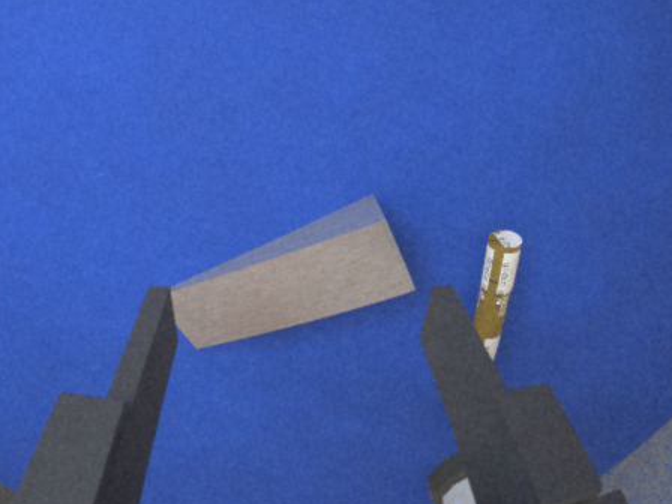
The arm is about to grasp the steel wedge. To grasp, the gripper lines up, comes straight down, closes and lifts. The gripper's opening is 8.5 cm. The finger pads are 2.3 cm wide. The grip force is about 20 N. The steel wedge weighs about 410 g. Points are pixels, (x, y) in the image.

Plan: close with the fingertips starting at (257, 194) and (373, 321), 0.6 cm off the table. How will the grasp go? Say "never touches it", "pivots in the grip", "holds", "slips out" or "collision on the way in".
holds
